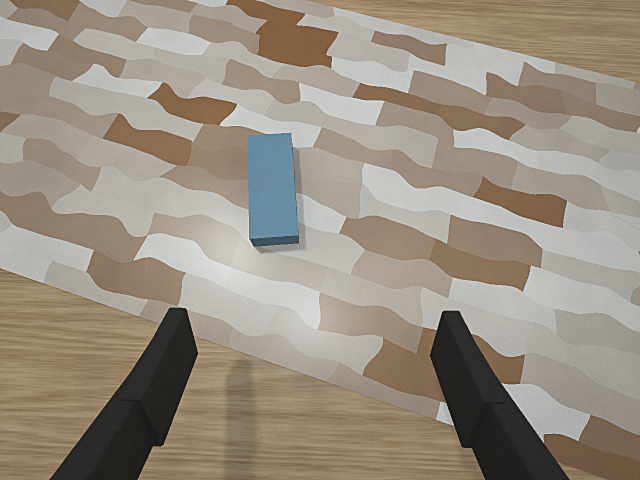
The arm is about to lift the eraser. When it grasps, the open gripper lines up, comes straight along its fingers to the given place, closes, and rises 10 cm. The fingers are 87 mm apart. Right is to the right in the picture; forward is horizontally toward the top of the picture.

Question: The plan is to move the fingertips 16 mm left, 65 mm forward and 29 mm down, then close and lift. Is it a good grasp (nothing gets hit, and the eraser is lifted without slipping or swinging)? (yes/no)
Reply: yes

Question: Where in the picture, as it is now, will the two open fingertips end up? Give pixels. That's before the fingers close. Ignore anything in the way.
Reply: (198, 200) and (370, 202)

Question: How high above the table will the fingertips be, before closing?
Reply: 11 mm

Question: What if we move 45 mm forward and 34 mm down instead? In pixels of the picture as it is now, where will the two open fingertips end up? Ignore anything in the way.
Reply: (227, 240) and (401, 242)

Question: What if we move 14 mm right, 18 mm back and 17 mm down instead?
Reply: (238, 381) and (460, 382)

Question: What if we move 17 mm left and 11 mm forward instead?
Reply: (149, 299) and (385, 301)
